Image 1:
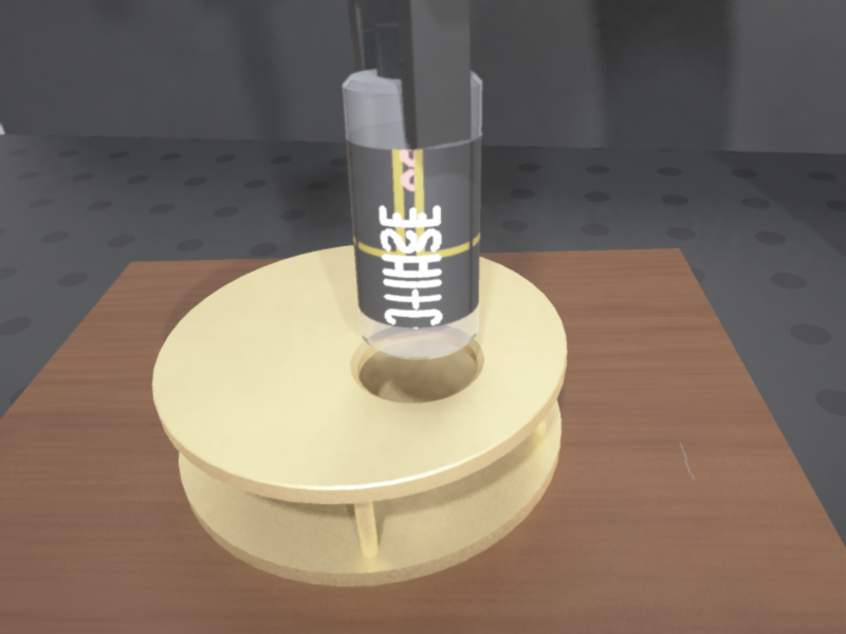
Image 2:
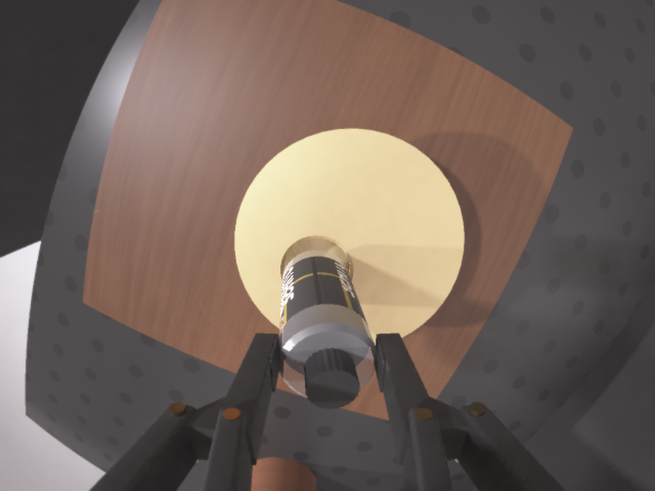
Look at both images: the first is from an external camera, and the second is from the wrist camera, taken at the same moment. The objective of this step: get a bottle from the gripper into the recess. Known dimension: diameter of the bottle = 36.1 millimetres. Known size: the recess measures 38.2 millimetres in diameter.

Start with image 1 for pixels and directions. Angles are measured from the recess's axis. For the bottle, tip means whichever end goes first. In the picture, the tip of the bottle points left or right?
left
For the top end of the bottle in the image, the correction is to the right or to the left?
left
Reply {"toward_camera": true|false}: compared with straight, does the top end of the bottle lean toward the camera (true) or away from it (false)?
{"toward_camera": false}
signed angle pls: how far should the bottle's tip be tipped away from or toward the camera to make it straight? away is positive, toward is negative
+6°
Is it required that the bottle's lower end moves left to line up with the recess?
Yes
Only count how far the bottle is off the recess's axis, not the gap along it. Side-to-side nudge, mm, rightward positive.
-1.3 mm
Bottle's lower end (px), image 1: (419, 333)
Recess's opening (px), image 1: (417, 359)
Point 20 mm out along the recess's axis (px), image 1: (413, 305)
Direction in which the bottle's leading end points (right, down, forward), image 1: [0.02, 0.89, 0.45]
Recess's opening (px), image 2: (316, 271)
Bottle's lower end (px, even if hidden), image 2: (315, 279)
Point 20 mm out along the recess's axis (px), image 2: (315, 284)
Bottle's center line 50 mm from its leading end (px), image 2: (323, 329)
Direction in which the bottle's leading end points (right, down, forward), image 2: [-0.09, -0.33, 0.94]
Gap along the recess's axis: 10.0 mm
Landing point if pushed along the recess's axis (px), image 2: (316, 273)
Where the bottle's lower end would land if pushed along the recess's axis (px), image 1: (421, 359)
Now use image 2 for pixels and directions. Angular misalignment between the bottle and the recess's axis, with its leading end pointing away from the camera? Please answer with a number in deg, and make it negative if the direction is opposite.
-3
